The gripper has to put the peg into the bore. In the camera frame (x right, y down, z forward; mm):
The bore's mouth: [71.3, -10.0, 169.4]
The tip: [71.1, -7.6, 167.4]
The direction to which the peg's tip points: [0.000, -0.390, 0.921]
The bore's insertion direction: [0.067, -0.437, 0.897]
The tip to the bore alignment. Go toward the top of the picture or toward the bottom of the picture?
up
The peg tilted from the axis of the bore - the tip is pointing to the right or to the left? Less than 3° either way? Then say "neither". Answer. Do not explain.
left
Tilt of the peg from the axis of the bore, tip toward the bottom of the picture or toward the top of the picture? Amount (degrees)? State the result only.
down, 3°
